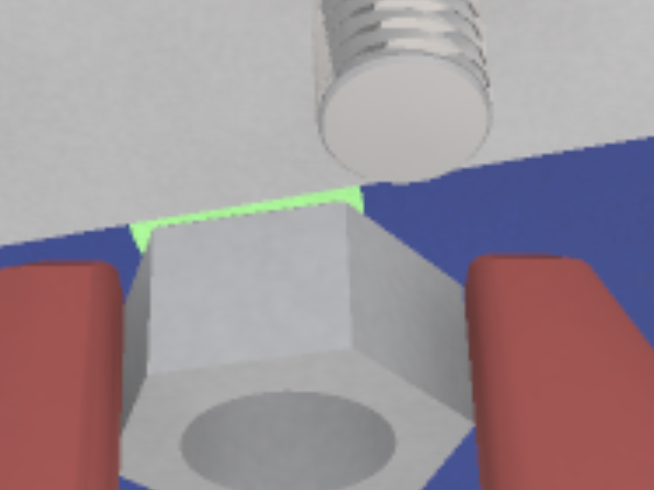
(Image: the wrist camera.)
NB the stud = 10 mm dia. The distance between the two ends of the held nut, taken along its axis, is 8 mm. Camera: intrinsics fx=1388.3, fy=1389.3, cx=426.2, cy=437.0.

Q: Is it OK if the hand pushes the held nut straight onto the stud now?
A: Not yet. Swing the held nut's rear end 3.2 deg closer to the camera, pivoting on its leading end. Move the held nut 7 mm right and 3 mm closer to the camera. Then push it straight on.
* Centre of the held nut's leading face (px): (286, 305)
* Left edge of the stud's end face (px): (318, 129)
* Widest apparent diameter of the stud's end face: 175 px
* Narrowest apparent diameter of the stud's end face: 127 px
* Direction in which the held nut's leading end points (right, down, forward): [-0.06, -0.87, 0.49]

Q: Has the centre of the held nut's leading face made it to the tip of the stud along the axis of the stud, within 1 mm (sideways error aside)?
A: No
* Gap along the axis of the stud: 10 mm
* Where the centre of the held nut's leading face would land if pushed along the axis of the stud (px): (283, 163)
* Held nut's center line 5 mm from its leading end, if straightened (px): (288, 383)
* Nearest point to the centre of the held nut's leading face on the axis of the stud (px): (417, 267)
